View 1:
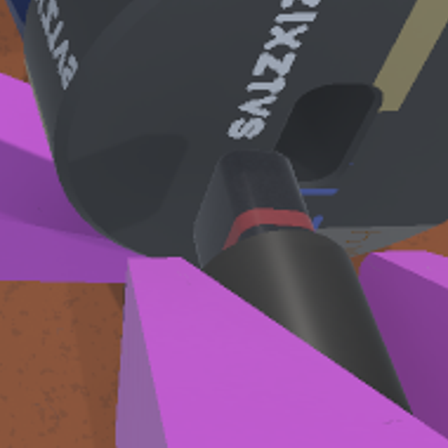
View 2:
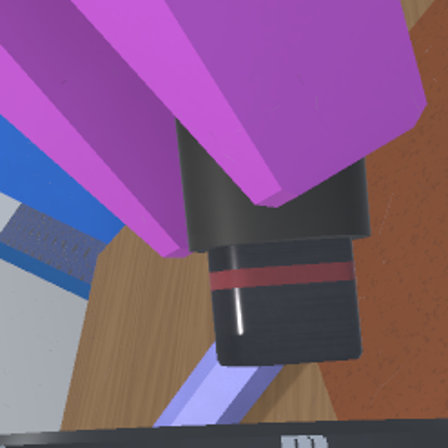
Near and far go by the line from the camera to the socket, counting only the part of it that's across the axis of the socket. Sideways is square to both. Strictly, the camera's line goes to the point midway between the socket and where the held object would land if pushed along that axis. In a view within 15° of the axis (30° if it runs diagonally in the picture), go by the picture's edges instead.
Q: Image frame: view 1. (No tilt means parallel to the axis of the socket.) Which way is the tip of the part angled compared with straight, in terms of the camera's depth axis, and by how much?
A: Away from the camera, 7°
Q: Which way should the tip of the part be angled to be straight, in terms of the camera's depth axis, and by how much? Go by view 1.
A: Toward the camera, 7°
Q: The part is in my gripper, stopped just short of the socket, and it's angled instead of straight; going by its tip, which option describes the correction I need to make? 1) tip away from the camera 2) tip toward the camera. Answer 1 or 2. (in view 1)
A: 2
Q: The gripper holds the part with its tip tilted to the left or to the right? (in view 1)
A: The tip is tilted to the right.
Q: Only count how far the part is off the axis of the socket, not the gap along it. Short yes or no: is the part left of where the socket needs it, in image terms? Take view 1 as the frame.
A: Yes
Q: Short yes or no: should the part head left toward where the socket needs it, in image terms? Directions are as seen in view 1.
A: No
